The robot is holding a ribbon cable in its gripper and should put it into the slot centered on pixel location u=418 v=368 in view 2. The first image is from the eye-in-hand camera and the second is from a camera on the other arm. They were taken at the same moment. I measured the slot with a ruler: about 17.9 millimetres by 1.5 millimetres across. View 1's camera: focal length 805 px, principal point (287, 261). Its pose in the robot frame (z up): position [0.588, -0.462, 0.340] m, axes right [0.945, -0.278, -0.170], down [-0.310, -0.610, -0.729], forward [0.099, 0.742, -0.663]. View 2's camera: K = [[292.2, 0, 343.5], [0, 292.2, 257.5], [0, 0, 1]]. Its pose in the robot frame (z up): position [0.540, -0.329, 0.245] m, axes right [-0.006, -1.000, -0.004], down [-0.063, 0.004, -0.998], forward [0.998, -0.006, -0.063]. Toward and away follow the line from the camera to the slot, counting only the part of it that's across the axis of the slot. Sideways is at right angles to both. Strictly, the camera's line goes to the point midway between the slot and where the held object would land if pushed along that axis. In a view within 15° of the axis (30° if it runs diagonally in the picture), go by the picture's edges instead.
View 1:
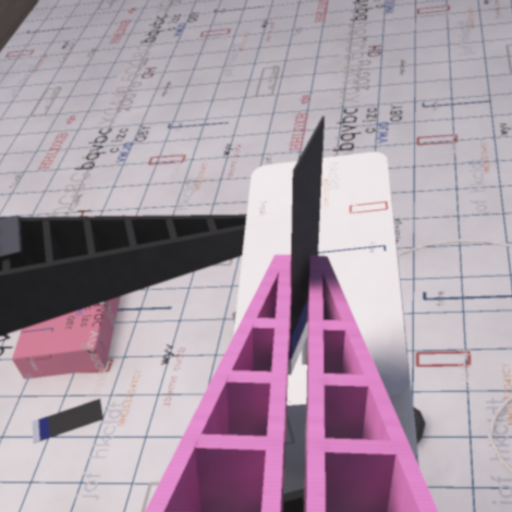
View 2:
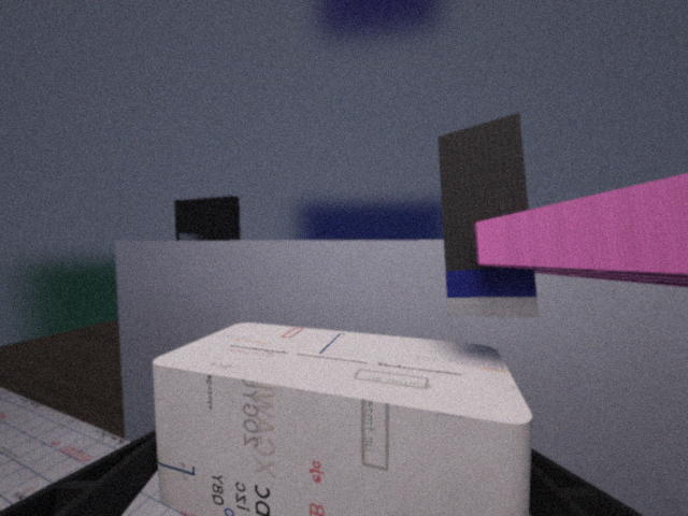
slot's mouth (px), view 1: (306, 331)
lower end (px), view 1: (302, 342)
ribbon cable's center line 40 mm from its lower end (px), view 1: (308, 158)
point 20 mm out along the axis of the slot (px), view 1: (290, 261)
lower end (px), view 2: (490, 316)
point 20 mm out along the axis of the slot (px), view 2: (418, 279)
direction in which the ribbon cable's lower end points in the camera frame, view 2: [0.01, 0.99, -0.13]
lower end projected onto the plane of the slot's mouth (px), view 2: (488, 374)
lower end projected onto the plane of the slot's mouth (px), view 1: (312, 385)
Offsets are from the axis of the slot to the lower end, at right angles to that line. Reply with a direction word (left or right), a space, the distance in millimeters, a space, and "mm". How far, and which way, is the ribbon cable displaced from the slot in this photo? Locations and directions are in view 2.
right 14.4 mm
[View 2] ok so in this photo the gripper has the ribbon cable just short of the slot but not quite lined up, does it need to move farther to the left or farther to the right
farther to the left
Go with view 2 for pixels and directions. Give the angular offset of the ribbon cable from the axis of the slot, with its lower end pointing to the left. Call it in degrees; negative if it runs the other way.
-4
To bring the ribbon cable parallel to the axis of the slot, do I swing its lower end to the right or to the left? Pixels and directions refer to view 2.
left
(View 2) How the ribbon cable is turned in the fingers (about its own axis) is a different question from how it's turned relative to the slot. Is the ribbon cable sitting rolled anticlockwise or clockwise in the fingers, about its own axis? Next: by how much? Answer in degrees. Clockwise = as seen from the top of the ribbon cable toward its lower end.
clockwise, 15 degrees
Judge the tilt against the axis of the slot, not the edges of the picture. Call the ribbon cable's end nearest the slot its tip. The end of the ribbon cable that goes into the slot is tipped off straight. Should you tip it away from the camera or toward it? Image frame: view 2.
away
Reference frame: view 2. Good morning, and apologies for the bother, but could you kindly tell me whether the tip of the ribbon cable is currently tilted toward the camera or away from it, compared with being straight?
Toward
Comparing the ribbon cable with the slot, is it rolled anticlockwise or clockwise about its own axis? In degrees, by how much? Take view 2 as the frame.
clockwise, 15 degrees
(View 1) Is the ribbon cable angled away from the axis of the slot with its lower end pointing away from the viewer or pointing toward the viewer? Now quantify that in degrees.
toward, 2 degrees
